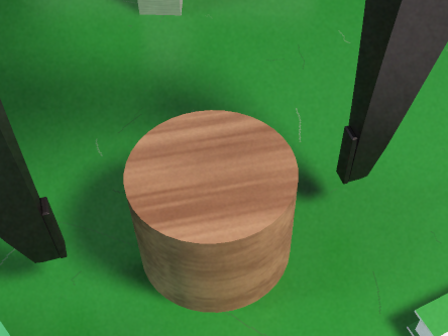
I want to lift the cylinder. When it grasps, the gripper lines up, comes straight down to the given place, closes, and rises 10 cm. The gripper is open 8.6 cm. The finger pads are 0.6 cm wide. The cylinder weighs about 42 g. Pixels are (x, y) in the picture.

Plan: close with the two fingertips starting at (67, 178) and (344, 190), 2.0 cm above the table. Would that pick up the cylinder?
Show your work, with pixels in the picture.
Way in: clear.
The fingers overlap it by 1.8 cm from their tips.
Width at the pads: 4.6 cm
Once gripped, the pads press on it about 15° from head-on.
Weight: about 42 g
Center of mass: (214, 210), 0.9 cm horizontally from the middle of where it's gripped
The pads can hold that.
Answer: Yes
